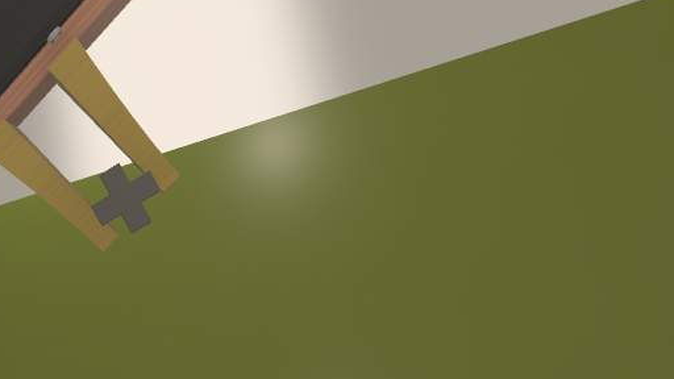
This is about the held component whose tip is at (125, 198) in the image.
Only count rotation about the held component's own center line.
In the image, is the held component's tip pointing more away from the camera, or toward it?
toward
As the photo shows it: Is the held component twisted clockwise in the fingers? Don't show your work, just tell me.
yes
